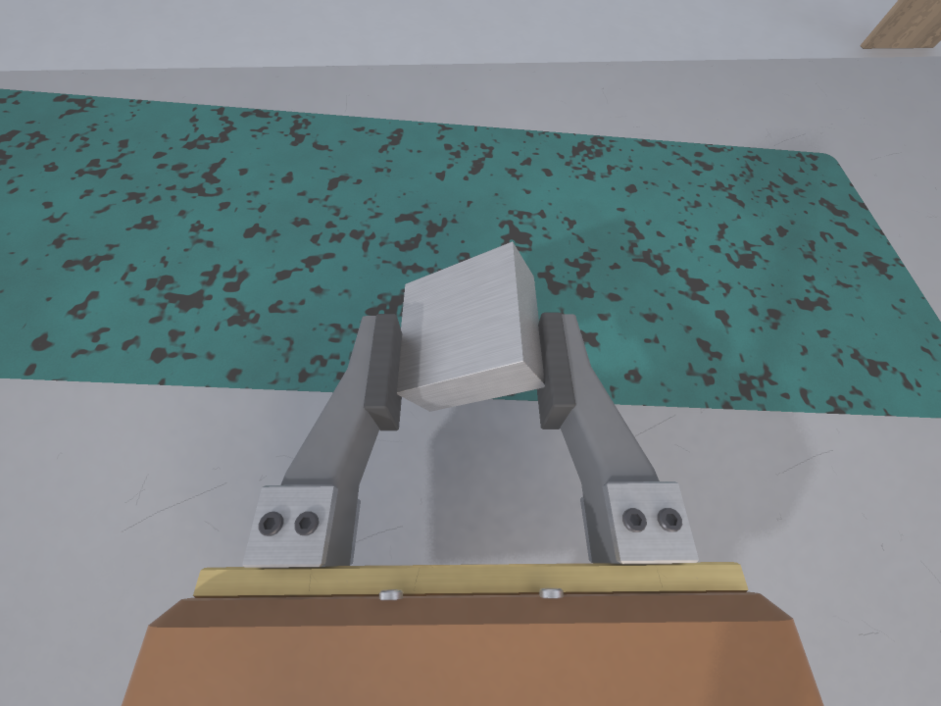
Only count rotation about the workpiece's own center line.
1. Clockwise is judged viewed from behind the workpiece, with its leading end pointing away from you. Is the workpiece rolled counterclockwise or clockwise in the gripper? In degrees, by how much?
counterclockwise, 29 degrees

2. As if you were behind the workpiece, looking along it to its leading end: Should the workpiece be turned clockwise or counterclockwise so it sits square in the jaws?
clockwise

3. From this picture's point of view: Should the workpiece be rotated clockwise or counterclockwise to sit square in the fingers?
clockwise
